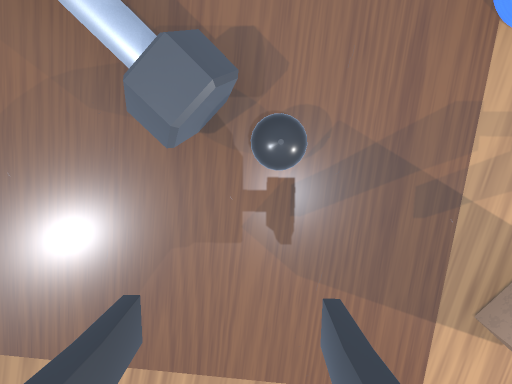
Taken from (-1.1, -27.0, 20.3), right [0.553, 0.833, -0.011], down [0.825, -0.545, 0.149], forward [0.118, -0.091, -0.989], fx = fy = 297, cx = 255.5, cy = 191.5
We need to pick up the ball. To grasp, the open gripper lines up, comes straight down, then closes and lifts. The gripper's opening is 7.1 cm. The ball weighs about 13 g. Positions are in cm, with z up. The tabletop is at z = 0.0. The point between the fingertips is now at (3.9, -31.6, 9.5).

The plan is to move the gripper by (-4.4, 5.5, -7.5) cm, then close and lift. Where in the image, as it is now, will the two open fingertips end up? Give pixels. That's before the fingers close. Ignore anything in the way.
(218, 148) and (335, 149)

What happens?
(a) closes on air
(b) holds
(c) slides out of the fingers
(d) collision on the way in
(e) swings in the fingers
b
